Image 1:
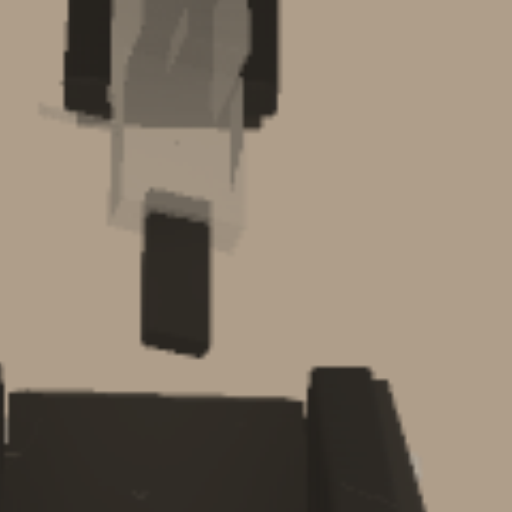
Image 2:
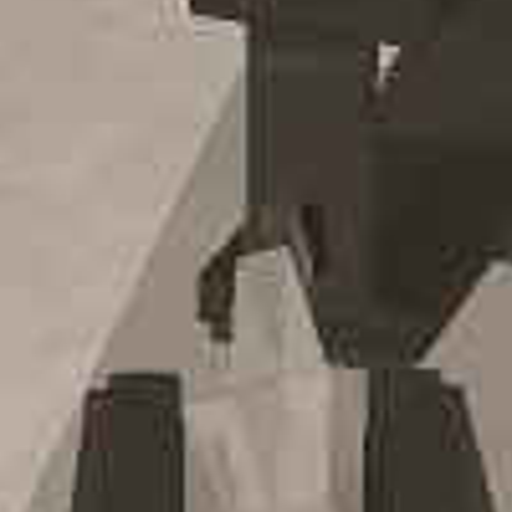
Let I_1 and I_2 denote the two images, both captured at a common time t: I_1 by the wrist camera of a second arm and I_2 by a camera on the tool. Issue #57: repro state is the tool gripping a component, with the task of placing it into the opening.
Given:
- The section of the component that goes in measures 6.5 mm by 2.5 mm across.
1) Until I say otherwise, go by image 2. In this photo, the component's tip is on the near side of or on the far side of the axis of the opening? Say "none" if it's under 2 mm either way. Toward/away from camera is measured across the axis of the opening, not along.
near side
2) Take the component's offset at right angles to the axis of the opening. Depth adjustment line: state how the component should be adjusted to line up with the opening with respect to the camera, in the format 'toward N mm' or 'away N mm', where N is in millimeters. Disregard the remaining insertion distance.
away 6.4 mm
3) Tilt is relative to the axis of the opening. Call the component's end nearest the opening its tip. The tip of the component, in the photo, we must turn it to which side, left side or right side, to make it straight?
left
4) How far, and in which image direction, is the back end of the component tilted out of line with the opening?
3° to the left
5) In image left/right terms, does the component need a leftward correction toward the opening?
No
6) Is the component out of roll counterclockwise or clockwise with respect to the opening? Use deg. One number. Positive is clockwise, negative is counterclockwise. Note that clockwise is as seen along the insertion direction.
-17
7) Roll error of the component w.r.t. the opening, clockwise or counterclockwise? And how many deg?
17 deg counterclockwise
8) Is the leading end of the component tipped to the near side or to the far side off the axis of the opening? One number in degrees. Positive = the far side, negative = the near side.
-1
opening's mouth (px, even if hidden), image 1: (104, 417)
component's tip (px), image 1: (176, 344)
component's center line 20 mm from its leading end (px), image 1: (177, 186)
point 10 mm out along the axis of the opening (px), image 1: (109, 327)
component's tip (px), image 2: (288, 232)
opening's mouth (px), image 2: (315, 241)
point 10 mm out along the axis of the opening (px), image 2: (320, 294)
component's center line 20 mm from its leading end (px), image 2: (283, 350)
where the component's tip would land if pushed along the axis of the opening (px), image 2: (284, 178)
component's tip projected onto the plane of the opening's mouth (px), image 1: (173, 437)
